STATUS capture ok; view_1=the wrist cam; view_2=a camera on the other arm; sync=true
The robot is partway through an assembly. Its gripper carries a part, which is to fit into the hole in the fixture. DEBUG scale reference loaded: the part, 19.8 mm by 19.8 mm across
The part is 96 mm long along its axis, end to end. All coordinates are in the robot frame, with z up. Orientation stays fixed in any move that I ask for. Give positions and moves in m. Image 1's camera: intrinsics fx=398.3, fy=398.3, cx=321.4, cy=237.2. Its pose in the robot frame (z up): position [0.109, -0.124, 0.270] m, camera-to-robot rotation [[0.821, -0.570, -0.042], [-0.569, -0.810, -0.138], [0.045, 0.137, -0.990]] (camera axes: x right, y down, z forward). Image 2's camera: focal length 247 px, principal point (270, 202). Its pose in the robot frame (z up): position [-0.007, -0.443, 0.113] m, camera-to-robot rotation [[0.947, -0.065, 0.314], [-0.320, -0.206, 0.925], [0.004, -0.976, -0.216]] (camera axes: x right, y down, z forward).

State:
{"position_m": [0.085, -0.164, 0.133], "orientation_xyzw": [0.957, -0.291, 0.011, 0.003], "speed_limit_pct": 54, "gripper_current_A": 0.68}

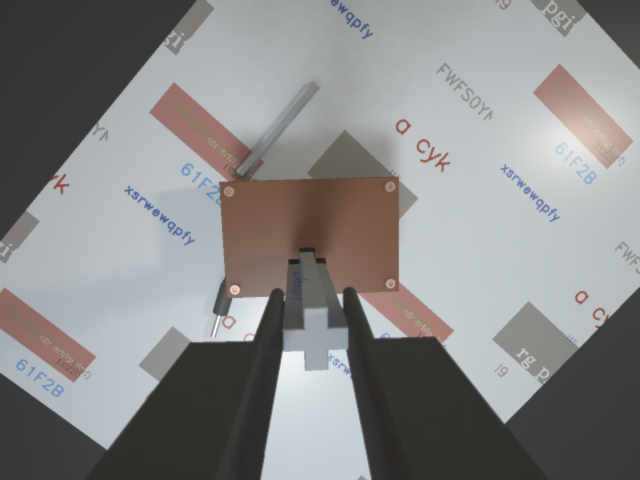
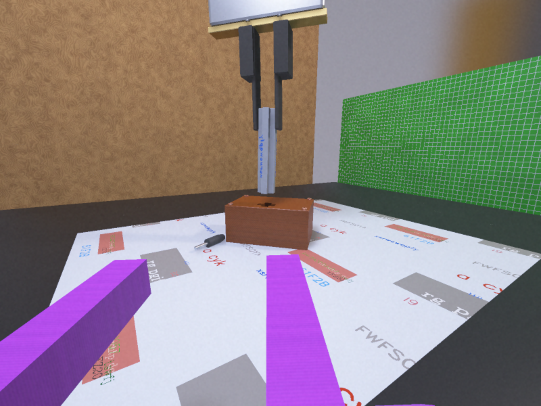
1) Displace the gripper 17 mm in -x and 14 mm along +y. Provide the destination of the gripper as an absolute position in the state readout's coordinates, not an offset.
[0.068, -0.150, 0.133]
